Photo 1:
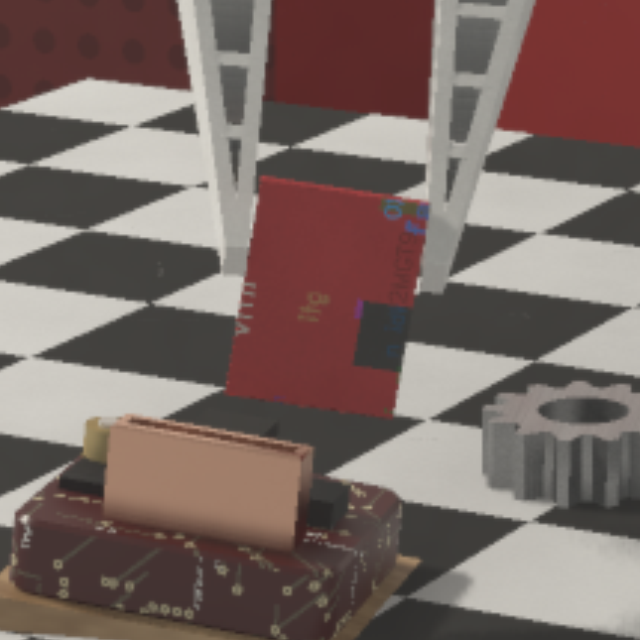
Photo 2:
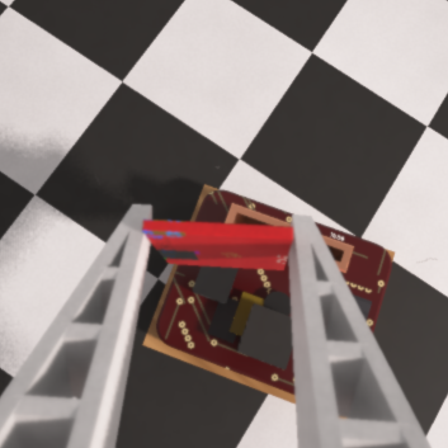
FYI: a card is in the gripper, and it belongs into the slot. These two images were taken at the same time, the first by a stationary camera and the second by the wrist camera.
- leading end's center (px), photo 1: (309, 404)
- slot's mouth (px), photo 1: (212, 435)
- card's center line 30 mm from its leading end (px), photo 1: (343, 203)
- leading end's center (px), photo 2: (226, 262)
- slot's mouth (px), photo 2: (288, 237)
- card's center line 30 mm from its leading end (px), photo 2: (217, 231)
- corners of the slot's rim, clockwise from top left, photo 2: (237, 212), (344, 250), (340, 262), (232, 223)
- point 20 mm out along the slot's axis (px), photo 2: (301, 217)
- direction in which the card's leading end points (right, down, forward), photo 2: [0.08, 0.29, 0.95]
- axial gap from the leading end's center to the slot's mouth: 3.3 mm
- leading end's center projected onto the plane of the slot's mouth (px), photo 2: (225, 264)
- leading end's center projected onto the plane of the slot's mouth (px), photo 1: (307, 427)
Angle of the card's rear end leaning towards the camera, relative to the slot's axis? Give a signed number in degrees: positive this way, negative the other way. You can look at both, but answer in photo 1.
1.1
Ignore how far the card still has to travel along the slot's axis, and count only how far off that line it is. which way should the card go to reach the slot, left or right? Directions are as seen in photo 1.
left
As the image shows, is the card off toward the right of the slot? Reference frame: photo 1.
Yes
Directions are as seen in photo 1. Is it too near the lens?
No
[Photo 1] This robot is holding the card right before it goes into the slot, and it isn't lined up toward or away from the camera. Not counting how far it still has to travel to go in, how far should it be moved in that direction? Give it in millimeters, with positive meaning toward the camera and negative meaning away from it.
+6.9 mm
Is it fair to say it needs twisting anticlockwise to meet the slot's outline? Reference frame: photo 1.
No
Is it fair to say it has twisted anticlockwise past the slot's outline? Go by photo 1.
Yes
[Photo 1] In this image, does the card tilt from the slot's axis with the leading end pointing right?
no
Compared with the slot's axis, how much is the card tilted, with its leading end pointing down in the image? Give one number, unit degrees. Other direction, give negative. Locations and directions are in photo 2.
1.4
